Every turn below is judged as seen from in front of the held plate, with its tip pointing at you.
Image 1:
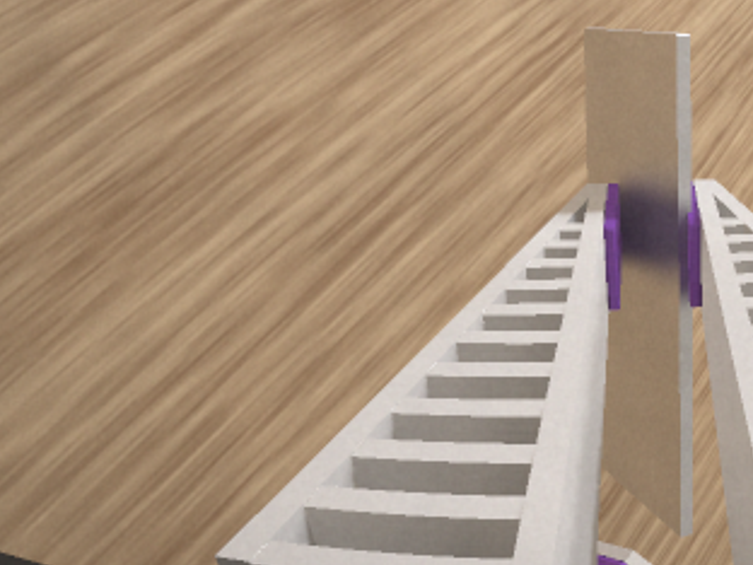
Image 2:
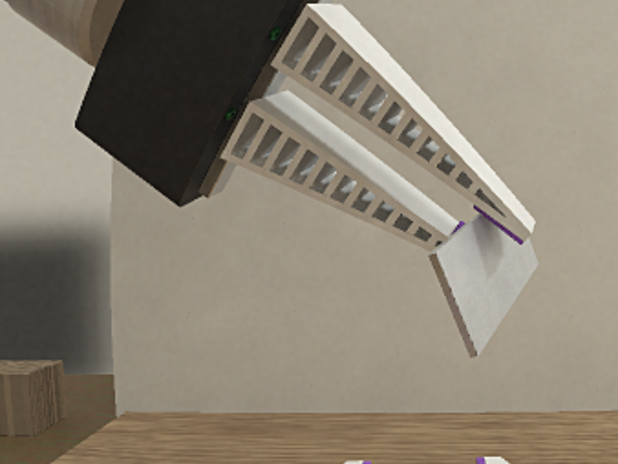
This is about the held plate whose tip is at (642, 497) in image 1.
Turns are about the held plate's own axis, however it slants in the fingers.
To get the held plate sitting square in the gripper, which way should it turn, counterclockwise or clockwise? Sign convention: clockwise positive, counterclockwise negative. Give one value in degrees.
-30
